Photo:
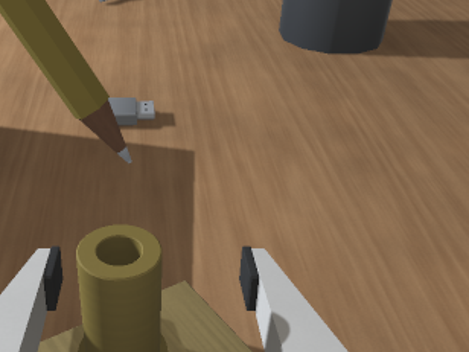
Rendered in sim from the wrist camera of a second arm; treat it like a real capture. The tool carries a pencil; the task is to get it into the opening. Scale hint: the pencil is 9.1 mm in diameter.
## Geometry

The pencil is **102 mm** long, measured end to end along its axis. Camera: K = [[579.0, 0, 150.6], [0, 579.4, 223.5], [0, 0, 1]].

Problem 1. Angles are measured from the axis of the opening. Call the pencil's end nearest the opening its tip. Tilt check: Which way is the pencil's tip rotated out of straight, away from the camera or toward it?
The tip is rotated 10° toward the camera.

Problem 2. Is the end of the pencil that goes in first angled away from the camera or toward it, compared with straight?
toward

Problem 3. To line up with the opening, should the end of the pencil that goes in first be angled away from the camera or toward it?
away

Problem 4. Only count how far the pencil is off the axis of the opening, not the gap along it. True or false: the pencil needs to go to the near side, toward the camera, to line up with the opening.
True

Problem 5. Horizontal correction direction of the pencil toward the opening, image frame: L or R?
L

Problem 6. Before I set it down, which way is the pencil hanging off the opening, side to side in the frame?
Right

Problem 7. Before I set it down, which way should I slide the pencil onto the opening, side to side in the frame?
Left

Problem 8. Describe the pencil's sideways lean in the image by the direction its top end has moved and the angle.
Left, 32°
